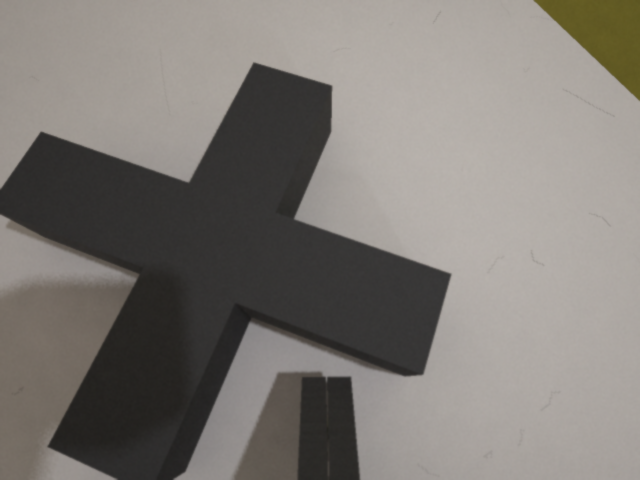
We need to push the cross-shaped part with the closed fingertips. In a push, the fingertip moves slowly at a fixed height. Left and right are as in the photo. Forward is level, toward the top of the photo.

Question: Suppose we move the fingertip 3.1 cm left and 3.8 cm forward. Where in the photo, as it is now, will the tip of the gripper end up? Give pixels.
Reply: (218, 263)

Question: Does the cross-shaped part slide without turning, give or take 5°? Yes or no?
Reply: Yes
